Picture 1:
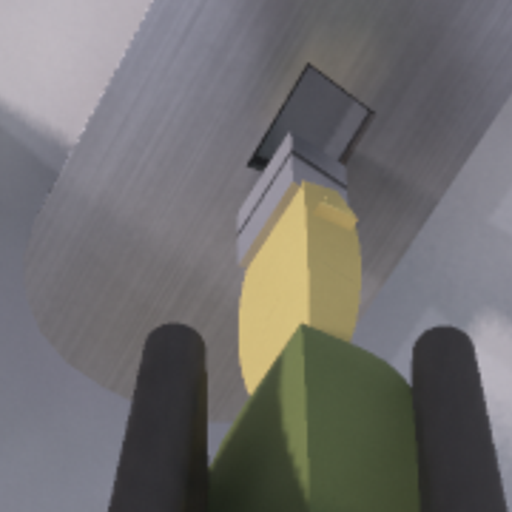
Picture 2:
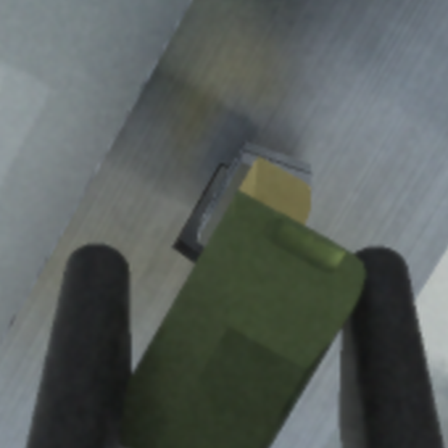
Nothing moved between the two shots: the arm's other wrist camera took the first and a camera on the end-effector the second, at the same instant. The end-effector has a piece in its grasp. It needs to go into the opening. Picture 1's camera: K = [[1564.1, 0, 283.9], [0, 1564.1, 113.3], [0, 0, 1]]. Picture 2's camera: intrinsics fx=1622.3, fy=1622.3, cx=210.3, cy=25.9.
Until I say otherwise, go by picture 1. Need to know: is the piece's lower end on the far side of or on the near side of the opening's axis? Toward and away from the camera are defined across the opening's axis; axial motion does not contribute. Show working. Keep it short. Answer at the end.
Picture 1: tip at (293, 182), opening at (314, 134)
Picture 2: tip at (253, 193), opening at (233, 224)
Let g be the gap along the axis, d the offset away from picture 1's camera, and s the offset to the right in picture 1
s ≈ -1.3 mm
In picture 1 it looks 4.4 mm out along the axis: 0.42 g + 0.91 d + 0.01 s = 4.4
In picture 2 it looks -2.4 mm out along the axis: 0.37 g - 0.9 d - 0.2 s = -2.4
Solving: g = 2.2 mm, d = 3.8 mm
Answer: far side
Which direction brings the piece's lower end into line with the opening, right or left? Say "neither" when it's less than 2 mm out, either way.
neither
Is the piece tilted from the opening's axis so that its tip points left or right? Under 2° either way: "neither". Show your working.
Tip at (293, 182)
30 mm back along its center line: (303, 411)
If it were straight, that would be at (268, 372)
The difference has a component of 40.2 px right
At about 14.11 px/mm, that's 40.2 / 14.11 = 2.8 mm
Its back end leans asin(2.8 / 30) = 5° that way, so its tip points left
Answer: left
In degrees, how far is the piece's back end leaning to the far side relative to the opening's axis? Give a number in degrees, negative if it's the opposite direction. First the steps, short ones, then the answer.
If it were straight, the piece would be seen about 27° from end-on
It's seen about 33° from end-on
Its back end leans 33 - 27 = 6° to the far side, so its tip points to the near side
Answer: 6
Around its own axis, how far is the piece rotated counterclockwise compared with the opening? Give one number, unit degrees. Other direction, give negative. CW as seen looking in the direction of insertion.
0
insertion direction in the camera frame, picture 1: [0.07, -0.40, 0.91]
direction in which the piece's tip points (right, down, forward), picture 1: [-0.02, -0.51, 0.86]
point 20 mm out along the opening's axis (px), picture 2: (244, 322)
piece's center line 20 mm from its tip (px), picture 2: (246, 260)
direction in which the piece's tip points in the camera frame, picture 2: [0.05, -0.14, 0.99]
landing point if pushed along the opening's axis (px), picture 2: (252, 184)
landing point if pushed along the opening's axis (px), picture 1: (295, 171)
